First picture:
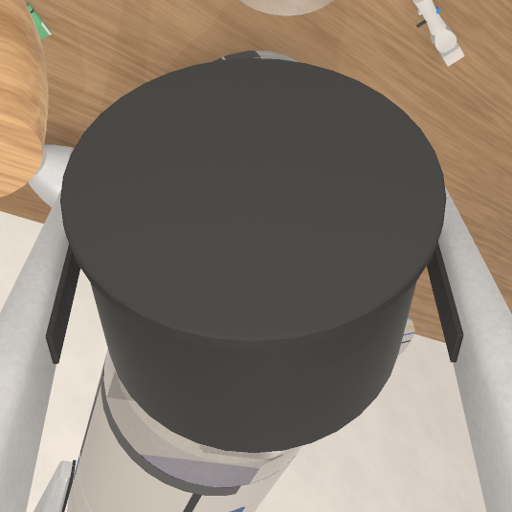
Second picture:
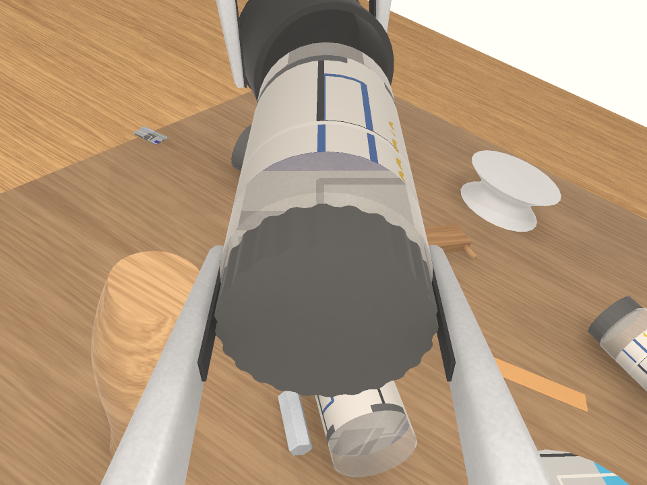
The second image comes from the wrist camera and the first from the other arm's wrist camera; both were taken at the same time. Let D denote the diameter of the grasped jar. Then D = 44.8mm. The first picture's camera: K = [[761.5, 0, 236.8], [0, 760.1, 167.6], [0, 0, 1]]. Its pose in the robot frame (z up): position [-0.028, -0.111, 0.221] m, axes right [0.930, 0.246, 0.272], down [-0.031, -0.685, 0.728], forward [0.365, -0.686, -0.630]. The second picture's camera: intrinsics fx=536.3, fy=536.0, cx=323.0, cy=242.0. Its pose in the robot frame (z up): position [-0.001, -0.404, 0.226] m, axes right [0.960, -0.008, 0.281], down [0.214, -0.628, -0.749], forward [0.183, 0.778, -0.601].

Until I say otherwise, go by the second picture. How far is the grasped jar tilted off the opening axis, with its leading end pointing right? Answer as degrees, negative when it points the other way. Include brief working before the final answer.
Leading end at [325, 108]
50 mm back along its center line: [326, 192]
If it were straight, that would be at [378, 189]
The difference has a component of 50.7 px left
At about 3.68 px/mm, that's 50.7 / 3.68 = 13.8 mm
Its back end leans asin(13.8 / 50) = 16° that way, so its leading end points right
Final answer: 16
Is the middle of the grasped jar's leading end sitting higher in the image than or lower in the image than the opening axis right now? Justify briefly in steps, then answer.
Leading end at [325, 108], opening at [326, 78]
Gap along the axis ≈ 16.7 mm
Pushed straight in, it lands at [312, 88]
Its miss has a component of 8.6 px toward the bottom of the picture
Scale that way ≈ 2.71 px/mm
Offset = 8.6 / 2.71 = 3.2 mm
Final answer: Lower
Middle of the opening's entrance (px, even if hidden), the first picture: [253, 311]
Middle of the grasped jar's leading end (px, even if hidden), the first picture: [228, 345]
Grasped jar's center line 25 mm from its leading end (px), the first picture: [199, 405]
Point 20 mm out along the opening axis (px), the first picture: [253, 368]
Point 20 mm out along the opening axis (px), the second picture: [343, 101]
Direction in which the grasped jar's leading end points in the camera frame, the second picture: [0.00, -0.63, 0.78]
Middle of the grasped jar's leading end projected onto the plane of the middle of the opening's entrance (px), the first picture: [225, 296]
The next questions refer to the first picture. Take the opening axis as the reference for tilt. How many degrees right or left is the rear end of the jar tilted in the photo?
16° left.
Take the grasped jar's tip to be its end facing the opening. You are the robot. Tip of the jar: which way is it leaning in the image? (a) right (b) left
a
